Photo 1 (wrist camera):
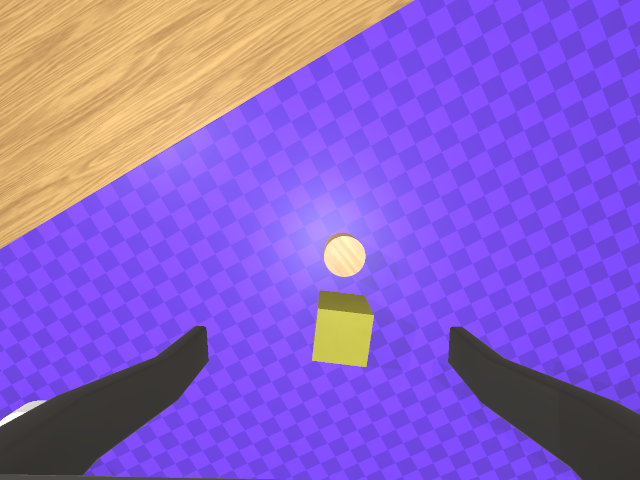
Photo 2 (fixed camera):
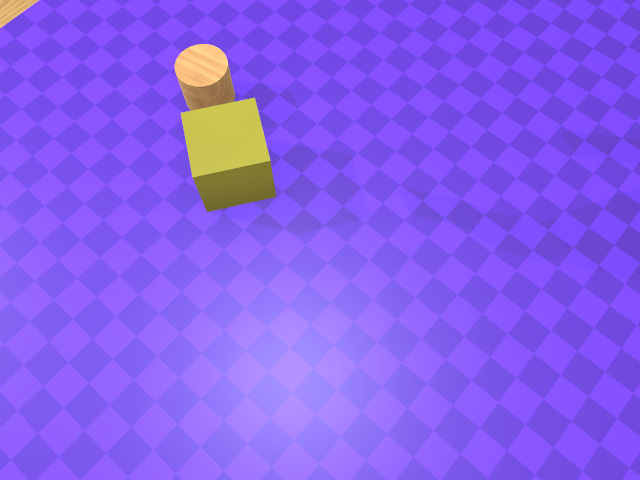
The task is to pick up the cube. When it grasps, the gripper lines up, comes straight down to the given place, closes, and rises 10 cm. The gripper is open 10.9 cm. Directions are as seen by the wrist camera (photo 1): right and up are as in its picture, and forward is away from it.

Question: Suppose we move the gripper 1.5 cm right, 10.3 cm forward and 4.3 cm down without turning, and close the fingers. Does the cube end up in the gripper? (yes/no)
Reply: no
